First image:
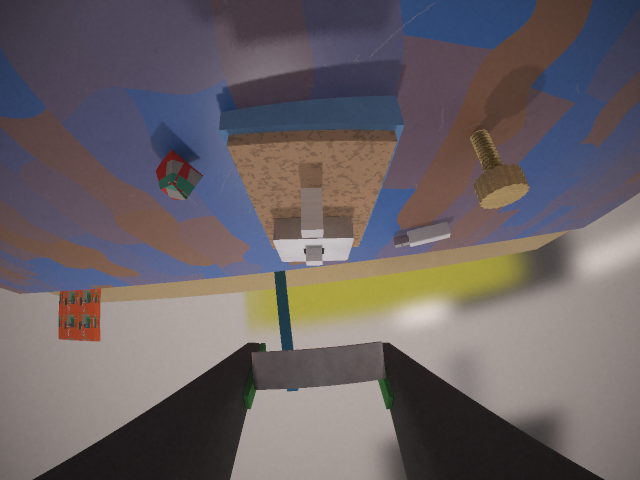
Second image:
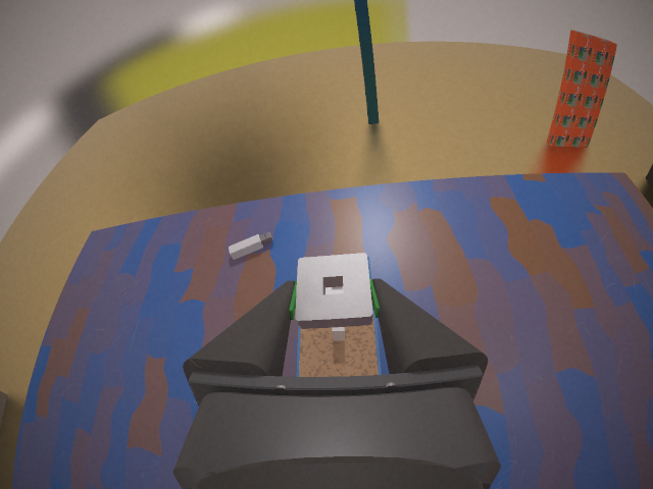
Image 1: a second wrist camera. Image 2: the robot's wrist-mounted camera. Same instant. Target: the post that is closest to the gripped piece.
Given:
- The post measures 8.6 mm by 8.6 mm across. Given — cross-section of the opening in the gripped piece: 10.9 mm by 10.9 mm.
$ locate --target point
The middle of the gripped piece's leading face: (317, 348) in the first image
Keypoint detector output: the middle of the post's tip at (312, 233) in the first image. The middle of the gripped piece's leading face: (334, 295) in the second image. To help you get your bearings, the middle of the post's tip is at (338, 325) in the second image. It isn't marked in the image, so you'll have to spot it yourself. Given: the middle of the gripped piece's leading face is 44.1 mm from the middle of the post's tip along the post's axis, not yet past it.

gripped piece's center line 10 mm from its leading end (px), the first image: (319, 376)
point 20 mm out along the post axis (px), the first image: (313, 283)
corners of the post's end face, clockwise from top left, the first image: (300, 230), (323, 229), (323, 237), (302, 237)
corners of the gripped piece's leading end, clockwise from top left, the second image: (301, 268), (367, 264), (372, 325), (299, 329)
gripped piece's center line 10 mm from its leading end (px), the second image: (333, 286)
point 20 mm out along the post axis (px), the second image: (337, 312)
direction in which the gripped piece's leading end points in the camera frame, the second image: [0.12, 0.61, 0.79]
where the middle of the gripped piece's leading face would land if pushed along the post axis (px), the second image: (337, 327)
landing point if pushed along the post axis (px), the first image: (314, 232)

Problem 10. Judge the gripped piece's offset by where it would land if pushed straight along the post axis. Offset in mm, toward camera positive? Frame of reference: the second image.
1.3 mm

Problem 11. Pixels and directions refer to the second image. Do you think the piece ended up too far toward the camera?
Yes

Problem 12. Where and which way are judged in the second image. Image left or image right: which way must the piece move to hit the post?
Image right

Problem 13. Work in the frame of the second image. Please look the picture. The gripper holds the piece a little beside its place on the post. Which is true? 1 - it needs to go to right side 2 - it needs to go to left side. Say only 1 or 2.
1

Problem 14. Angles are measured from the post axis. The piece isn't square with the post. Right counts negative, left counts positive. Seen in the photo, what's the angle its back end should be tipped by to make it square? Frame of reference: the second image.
-4°

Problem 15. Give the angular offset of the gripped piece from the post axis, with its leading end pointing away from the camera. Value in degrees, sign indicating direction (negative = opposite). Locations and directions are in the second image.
2

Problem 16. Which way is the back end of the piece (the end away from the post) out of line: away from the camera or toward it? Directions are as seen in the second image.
Toward it

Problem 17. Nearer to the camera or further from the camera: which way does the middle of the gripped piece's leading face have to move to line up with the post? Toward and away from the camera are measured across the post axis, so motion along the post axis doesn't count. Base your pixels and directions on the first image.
further

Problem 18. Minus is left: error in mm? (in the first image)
0.8 mm

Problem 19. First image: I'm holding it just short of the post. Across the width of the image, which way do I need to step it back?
To the left.

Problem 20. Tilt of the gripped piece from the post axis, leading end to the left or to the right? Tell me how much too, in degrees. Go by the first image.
left, 3°

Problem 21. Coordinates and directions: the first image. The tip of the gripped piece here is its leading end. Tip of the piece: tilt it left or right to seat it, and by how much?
Right by 3°
